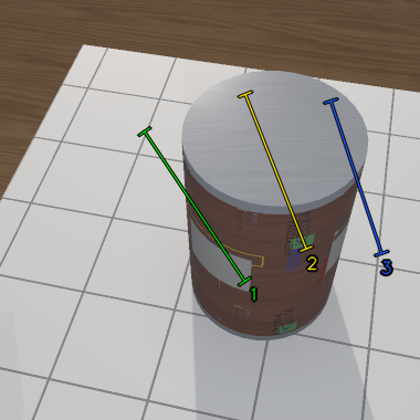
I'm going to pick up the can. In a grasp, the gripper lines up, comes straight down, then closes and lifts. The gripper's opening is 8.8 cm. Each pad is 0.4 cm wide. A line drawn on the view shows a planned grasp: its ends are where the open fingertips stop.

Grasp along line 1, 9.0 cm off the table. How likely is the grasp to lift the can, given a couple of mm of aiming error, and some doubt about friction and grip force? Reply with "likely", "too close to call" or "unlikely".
unlikely
